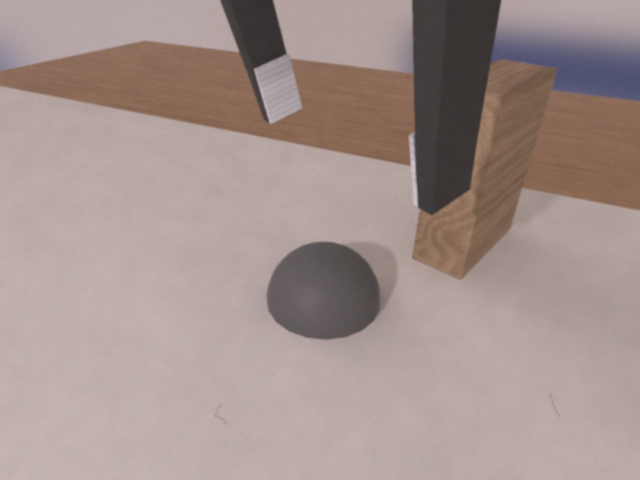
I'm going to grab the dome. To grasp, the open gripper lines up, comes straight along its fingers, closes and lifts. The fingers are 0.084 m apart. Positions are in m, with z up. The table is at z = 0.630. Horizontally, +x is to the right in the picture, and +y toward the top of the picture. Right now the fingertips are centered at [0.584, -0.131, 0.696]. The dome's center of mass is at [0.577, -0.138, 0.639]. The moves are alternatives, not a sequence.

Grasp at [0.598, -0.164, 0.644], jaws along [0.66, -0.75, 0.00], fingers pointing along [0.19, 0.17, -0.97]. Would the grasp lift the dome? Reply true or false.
false

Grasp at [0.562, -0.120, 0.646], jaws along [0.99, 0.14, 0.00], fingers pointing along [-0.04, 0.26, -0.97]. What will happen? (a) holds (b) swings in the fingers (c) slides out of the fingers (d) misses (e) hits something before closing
c

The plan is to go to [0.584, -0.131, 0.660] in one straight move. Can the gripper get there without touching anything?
Yes.

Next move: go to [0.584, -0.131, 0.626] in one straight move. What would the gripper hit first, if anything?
The table

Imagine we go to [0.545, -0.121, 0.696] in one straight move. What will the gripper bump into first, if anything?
Nothing

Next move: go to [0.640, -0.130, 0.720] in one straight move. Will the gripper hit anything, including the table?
No.
